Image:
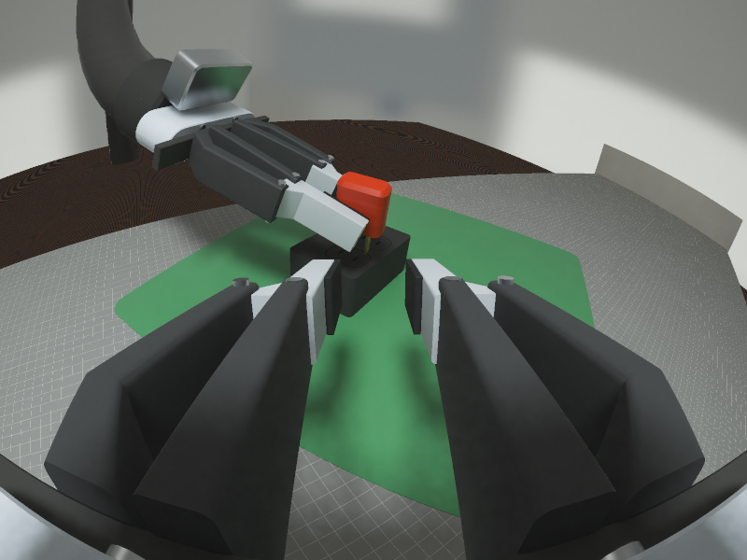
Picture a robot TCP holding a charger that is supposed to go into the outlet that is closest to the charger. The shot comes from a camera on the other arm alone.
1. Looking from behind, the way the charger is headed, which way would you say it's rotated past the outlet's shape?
Counterclockwise.
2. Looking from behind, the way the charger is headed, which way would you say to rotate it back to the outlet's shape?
Clockwise.
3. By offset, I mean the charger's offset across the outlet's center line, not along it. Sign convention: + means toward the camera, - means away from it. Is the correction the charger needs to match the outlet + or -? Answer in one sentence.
The correction is -.
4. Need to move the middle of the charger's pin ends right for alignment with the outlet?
No
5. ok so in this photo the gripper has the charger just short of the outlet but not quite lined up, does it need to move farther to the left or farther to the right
farther to the left
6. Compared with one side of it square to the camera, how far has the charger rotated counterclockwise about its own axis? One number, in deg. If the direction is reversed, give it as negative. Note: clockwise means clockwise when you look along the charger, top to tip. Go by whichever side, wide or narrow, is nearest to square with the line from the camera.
-16
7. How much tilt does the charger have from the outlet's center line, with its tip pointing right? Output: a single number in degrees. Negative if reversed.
0
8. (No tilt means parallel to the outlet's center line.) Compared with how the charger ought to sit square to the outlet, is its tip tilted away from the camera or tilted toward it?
Away from the camera
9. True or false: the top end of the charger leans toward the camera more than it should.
True
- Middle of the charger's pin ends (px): (357, 249)
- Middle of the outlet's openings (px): (347, 255)
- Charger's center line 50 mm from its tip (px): (364, 186)
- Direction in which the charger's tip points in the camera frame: [-0.11, 0.64, 0.76]
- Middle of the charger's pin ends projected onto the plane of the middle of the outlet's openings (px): (356, 258)
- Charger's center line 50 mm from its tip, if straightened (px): (366, 176)
